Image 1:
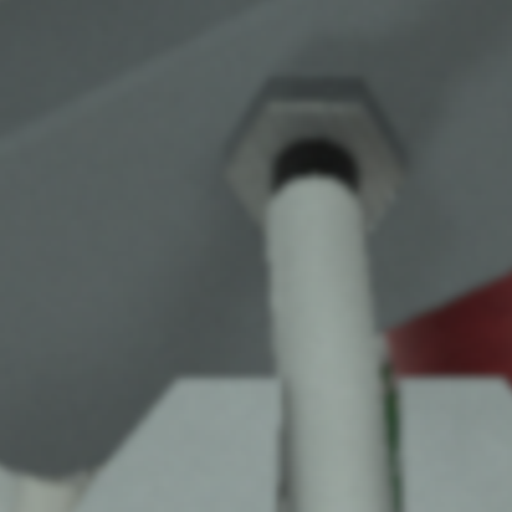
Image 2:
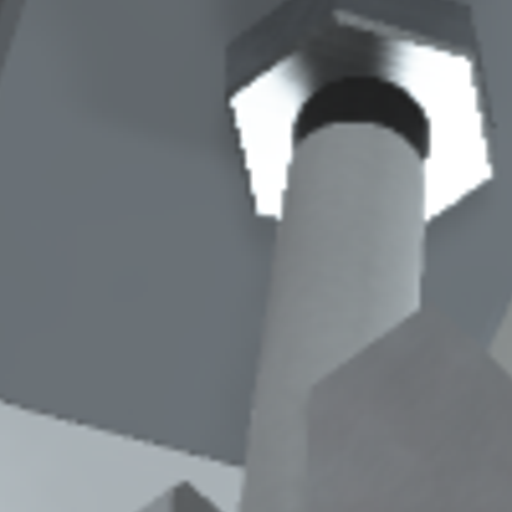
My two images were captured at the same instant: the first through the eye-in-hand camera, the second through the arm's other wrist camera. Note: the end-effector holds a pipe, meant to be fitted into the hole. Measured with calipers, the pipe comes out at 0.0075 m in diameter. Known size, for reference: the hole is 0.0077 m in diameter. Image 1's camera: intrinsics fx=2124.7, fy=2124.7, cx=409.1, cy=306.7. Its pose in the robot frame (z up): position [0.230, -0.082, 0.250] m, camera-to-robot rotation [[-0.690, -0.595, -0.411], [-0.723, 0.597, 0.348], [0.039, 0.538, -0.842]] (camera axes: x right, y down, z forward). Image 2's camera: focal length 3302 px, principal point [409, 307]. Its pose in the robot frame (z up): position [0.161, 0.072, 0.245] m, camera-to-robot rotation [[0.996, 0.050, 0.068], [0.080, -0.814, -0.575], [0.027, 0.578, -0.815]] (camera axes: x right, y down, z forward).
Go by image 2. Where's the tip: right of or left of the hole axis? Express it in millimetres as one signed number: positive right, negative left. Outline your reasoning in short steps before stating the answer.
Tip at [355, 182], hole at [361, 137]
Gap along the axis ≈ 5.2 mm
Pushed straight in, it lands at [354, 129]
Its miss has a component of 7.1 px left
Scale that way ≈ 18.72 px/mm
Offset = 7.1 / 18.72 = 0.4 mm
So: -0.4
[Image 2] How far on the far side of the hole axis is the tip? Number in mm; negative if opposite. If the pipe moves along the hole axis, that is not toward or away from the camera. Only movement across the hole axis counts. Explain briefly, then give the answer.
Image 2: tip at [355, 182], hole at [361, 137]
Image 1: tip at [314, 217], hole at [314, 178]
Let g be the gap along the axis, d the offset away from image 2's camera, and s the offset to the right in image 2
s ≈ -0.4 mm
In image 2 it looks 2.4 mm out along the axis: 0.54 g + 0.84 d = 2.4
In image 1 it looks 3.1 mm out along the axis: 0.49 g - 0.67 d - 0.56 s = 3.1
Solving: g = 5.2 mm, d = -0.5 mm
So: -0.5
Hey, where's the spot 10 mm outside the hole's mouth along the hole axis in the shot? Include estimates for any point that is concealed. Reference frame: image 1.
[314, 240]
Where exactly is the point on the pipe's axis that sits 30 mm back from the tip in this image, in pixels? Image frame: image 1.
[334, 454]
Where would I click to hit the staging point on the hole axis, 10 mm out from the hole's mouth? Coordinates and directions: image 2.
[364, 242]
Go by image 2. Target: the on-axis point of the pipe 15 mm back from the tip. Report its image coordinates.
[338, 350]
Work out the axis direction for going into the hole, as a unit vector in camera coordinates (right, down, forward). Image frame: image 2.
[-0.03, -0.58, 0.82]
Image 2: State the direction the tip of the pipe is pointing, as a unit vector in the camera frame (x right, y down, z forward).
[0.04, -0.57, 0.82]
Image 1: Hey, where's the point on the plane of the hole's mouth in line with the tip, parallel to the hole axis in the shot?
[313, 185]
